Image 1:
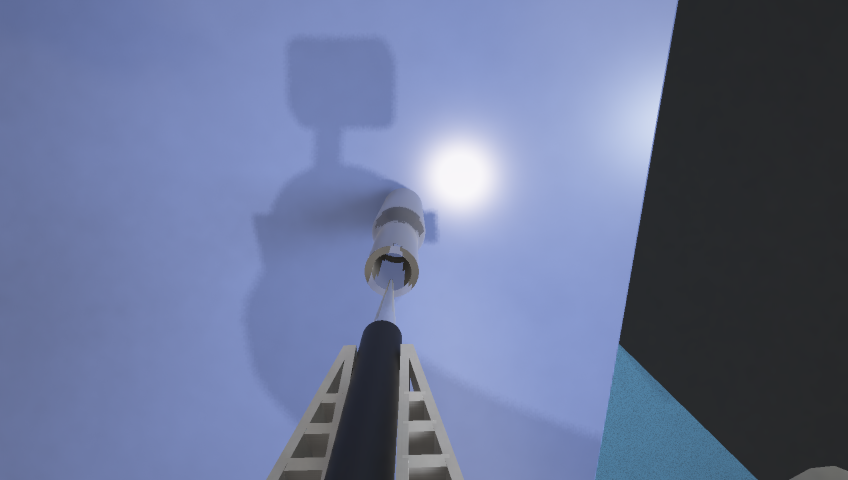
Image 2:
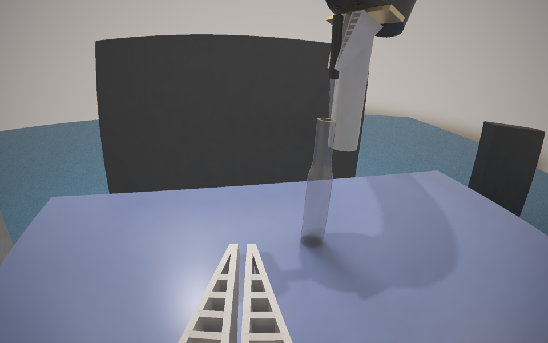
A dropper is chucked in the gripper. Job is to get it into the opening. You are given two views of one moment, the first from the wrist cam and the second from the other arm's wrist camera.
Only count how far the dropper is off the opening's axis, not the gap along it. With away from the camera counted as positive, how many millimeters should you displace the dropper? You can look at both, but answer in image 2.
-1 mm

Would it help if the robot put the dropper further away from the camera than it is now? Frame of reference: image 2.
No

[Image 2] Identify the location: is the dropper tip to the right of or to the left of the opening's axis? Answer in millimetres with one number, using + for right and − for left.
3
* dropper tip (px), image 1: (391, 281)
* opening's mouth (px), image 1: (391, 272)
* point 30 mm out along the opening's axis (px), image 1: (385, 307)
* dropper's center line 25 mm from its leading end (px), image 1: (386, 312)
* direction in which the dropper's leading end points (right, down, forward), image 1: [-0.03, -0.25, 0.97]
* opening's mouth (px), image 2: (326, 119)
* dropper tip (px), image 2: (329, 119)
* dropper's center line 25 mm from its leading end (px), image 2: (332, 93)
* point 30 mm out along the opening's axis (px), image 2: (329, 88)
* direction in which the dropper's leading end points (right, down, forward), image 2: [-0.06, 0.93, 0.36]
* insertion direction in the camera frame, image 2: [-0.05, 0.93, 0.37]
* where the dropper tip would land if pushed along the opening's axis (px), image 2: (329, 119)
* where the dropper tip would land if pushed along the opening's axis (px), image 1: (391, 281)

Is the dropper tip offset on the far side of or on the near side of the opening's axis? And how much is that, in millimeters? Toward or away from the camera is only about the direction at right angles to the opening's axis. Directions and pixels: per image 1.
far side, 3 mm
